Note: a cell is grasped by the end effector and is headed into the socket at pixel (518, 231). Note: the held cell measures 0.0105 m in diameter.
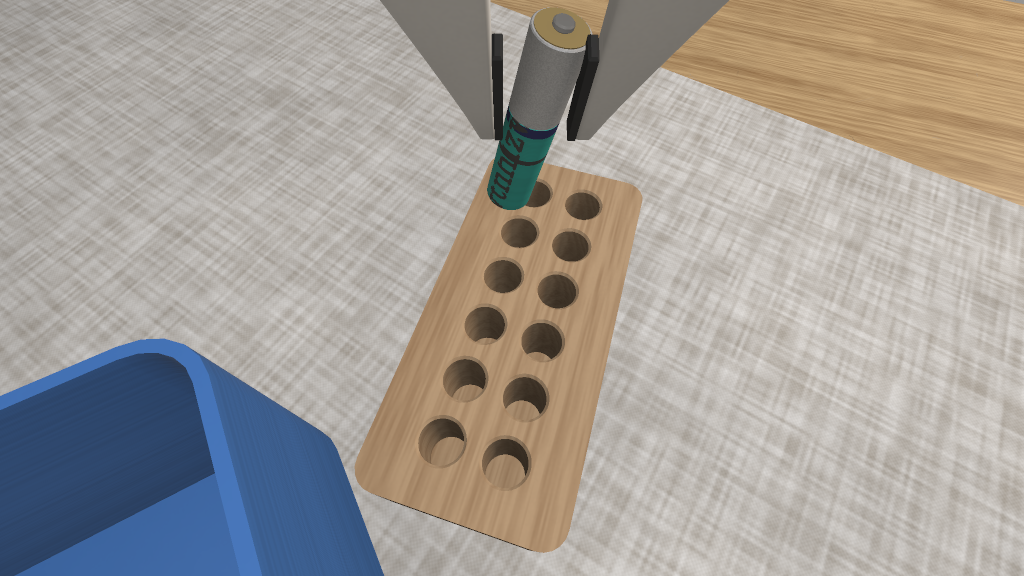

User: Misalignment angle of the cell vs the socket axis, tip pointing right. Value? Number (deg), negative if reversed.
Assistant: -11
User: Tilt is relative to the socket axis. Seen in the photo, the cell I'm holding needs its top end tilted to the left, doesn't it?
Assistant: Yes
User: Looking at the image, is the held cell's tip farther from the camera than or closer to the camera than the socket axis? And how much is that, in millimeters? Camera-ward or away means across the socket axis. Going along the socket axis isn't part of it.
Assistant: 8 mm closer
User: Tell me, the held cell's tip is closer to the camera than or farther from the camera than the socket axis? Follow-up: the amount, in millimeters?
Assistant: 8 mm closer
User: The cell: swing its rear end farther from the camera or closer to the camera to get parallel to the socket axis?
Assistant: farther
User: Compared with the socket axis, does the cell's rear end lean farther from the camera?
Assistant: no
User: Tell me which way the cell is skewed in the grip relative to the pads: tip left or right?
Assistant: left
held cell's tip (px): (508, 193)
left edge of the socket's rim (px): (500, 230)
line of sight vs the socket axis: 36°
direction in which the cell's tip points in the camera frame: [-0.20, 0.42, 0.88]
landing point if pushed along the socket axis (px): (507, 254)
